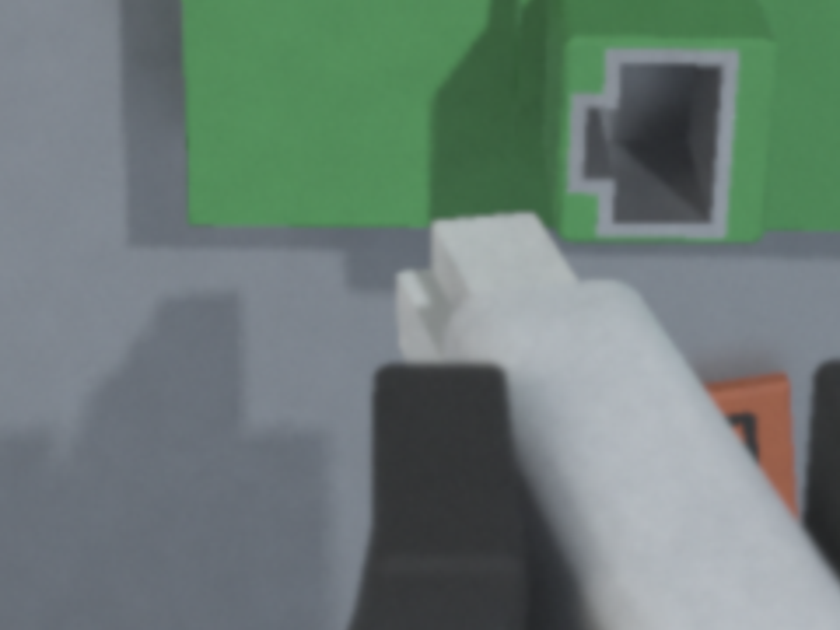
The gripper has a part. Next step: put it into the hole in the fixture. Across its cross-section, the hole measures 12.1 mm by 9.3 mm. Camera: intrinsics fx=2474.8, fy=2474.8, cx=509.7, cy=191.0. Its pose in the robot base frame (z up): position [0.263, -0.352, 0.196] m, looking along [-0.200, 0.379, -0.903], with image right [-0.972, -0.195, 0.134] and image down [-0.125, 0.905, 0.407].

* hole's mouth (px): (666, 144)
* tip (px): (481, 298)
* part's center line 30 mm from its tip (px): (614, 536)
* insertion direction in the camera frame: [-0.05, -0.41, 0.91]
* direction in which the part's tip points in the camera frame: [-0.25, -0.39, 0.89]

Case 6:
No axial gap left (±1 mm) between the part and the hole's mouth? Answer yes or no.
no
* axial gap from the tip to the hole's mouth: 15.0 mm
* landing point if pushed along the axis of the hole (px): (473, 202)
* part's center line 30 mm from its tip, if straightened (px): (501, 551)

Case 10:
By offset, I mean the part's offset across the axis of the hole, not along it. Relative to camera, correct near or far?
Near

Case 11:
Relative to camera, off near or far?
Far

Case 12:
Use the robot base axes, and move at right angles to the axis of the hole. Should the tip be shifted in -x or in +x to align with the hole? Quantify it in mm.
-x, 12.3 mm

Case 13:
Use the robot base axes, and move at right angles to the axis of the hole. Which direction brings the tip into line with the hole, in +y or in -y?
-y

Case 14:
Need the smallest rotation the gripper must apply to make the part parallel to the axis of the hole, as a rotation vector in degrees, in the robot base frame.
[-3, 11, 0]

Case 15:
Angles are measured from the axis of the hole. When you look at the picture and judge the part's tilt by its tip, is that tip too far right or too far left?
The tip is too far left.

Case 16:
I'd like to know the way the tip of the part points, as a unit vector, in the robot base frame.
[0.11, 0.04, -0.99]

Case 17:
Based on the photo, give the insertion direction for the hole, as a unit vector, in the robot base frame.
[-0.09, -0.01, -1.00]
